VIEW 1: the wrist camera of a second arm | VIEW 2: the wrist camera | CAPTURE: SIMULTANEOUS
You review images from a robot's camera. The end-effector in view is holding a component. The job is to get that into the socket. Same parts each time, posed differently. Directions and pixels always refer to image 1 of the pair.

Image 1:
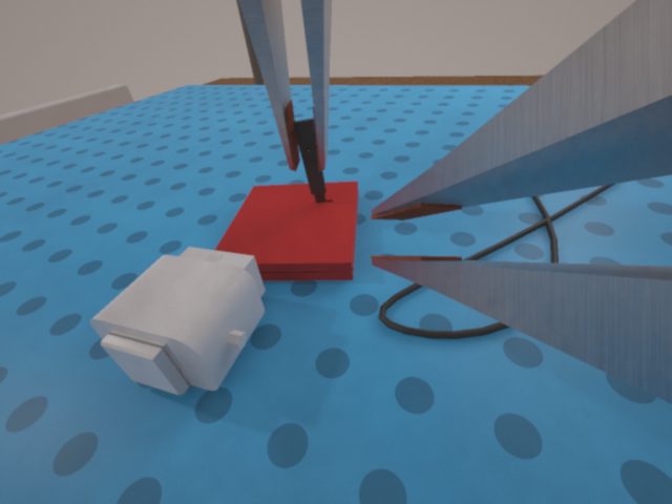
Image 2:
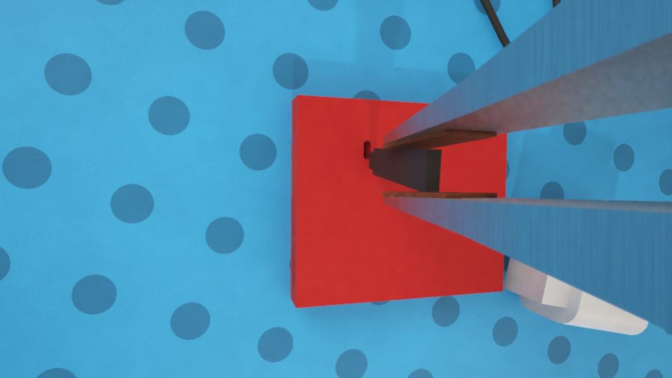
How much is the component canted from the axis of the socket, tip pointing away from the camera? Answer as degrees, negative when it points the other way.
-4.0
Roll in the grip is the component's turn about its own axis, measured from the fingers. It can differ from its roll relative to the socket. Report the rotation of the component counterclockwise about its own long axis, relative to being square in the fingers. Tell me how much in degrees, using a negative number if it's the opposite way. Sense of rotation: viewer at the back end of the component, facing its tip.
-0.3
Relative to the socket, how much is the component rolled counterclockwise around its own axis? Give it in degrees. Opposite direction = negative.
0.0
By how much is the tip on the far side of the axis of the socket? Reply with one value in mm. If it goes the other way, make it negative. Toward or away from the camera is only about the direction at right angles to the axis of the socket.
-1
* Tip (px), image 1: [320, 202]
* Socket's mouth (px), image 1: [327, 200]
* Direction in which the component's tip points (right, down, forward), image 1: [0.17, 0.81, 0.56]
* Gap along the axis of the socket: 0 mm

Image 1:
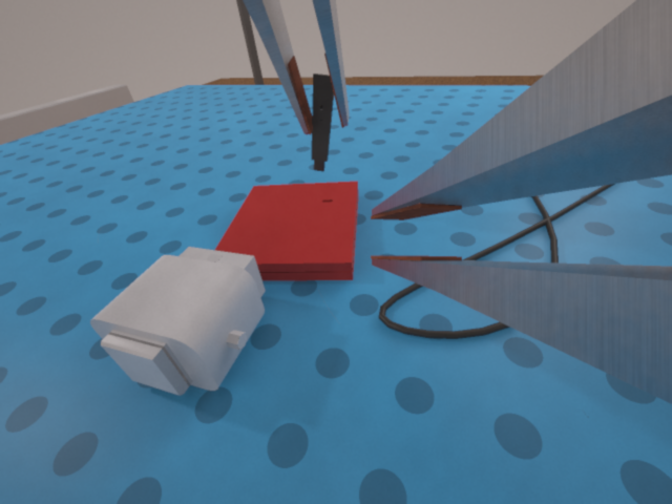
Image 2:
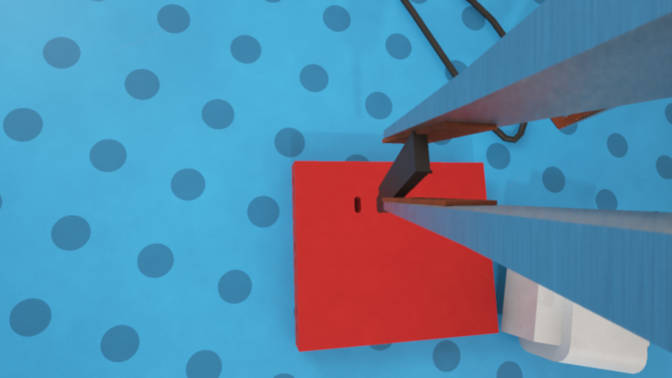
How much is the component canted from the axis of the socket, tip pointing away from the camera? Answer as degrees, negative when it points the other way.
-3.9
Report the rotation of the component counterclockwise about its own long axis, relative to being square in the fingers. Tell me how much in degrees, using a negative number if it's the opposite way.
-1.7
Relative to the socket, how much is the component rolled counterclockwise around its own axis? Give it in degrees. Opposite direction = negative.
-3.4
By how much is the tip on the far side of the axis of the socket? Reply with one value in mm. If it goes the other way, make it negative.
-2
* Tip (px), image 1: [318, 170]
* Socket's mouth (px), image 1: [327, 200]
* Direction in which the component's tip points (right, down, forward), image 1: [-0.08, 0.83, 0.55]
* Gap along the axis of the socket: 23 mm

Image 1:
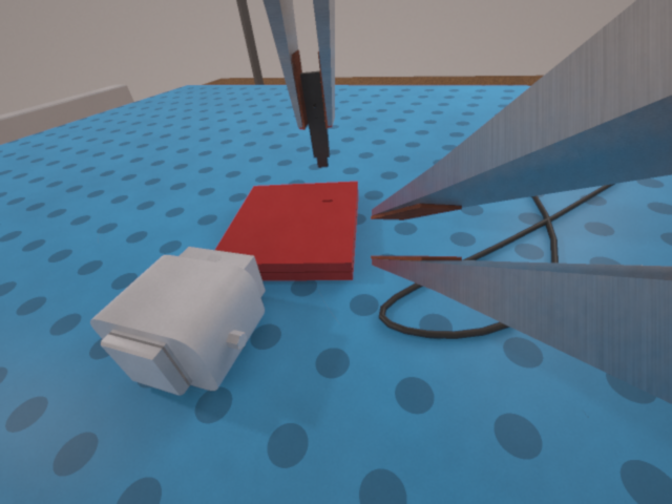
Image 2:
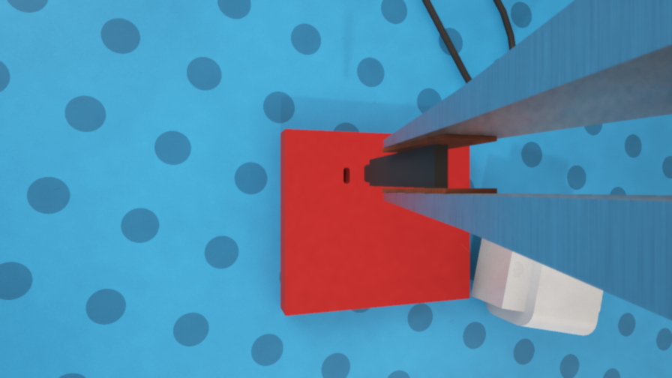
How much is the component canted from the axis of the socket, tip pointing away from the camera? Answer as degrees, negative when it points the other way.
0.0
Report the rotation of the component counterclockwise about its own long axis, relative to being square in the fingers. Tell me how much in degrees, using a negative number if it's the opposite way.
0.0
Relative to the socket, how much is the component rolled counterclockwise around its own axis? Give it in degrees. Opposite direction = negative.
0.0
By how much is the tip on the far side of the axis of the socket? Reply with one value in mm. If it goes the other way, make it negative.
0
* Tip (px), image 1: [323, 166]
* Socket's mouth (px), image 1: [327, 200]
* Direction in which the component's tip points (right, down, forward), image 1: [0.10, 0.78, 0.62]
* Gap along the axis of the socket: 25 mm

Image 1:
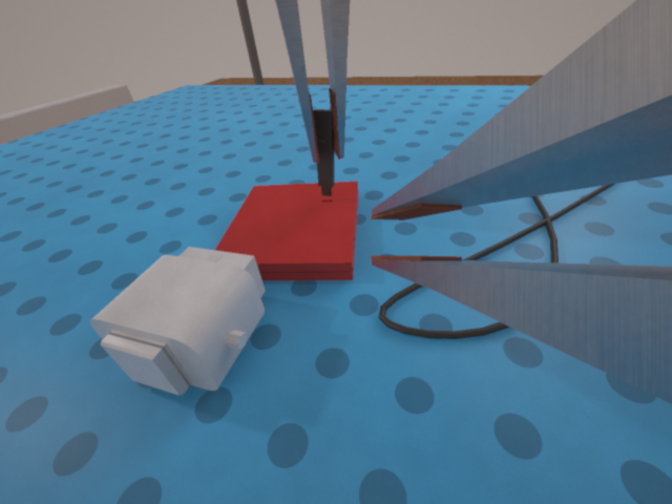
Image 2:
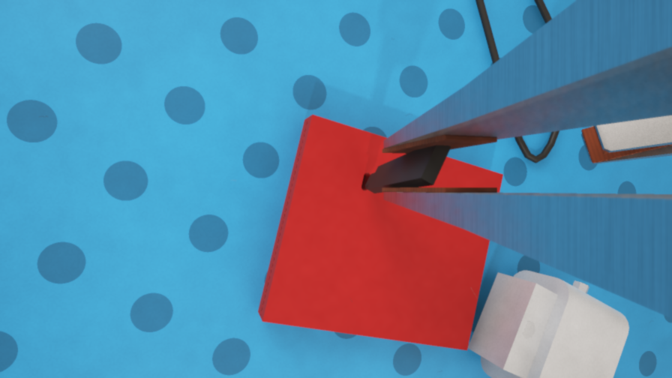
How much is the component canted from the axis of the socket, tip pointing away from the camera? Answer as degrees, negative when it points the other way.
-4.5
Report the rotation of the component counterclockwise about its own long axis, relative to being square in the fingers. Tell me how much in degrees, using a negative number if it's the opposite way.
-28.6
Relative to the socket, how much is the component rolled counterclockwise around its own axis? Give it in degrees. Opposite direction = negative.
-15.0
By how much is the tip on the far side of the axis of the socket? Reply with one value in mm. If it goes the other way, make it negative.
0
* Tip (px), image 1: [326, 195]
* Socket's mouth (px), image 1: [327, 200]
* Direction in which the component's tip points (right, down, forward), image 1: [0.02, 0.83, 0.55]
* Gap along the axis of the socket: 4 mm

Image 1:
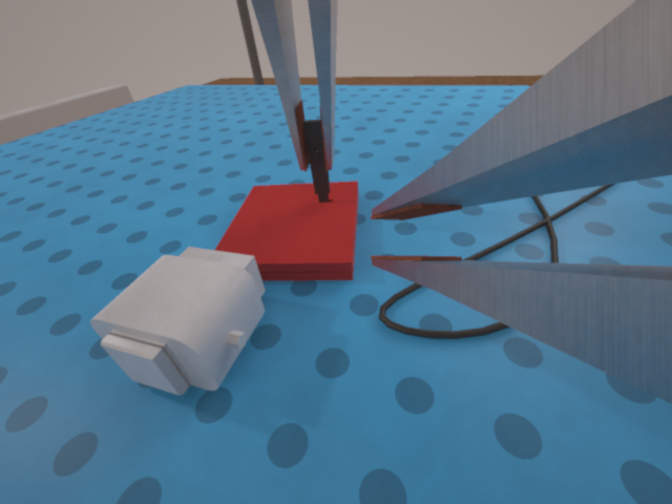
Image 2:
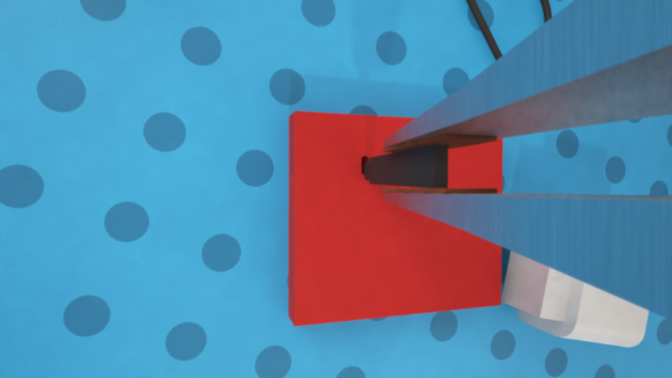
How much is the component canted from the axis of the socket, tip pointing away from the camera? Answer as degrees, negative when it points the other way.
0.0
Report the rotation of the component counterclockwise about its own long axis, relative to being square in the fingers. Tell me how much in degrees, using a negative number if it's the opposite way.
0.0
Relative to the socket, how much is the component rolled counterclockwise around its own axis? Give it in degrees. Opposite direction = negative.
0.0
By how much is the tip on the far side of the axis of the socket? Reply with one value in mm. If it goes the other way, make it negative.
0
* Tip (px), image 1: [323, 201]
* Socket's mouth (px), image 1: [327, 200]
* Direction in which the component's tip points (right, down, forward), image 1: [0.10, 0.78, 0.62]
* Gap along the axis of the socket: 0 mm
